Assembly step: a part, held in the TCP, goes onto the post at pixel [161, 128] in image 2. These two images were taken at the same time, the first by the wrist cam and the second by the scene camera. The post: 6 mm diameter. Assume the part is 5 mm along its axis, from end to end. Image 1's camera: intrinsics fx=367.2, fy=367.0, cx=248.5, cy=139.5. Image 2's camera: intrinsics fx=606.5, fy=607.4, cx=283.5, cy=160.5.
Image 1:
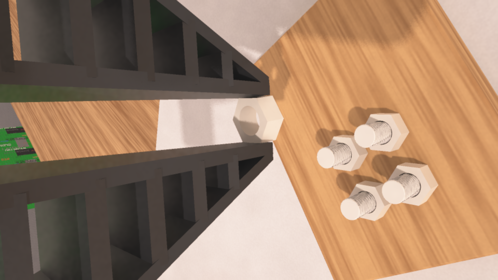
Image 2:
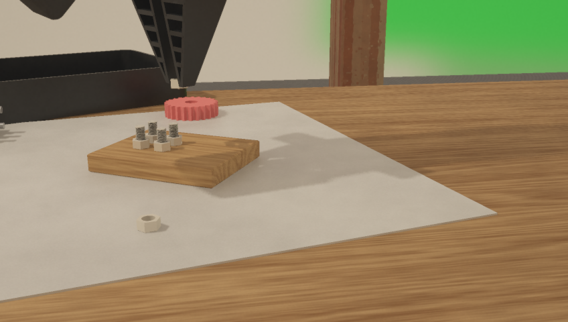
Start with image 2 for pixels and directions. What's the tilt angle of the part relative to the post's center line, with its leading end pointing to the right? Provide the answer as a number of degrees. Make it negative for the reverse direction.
+0.4
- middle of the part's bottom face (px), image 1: x=266, y=117
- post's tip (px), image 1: x=364, y=136
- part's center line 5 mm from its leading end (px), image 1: x=249, y=120
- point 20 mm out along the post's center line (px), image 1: x=315, y=146
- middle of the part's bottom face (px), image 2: x=179, y=87
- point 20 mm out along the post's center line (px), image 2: x=159, y=95
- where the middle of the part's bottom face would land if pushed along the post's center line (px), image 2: x=181, y=127
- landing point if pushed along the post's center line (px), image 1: x=329, y=110

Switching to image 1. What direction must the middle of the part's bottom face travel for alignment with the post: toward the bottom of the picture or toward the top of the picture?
down

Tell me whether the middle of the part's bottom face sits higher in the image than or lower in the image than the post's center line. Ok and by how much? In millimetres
higher, 8 mm
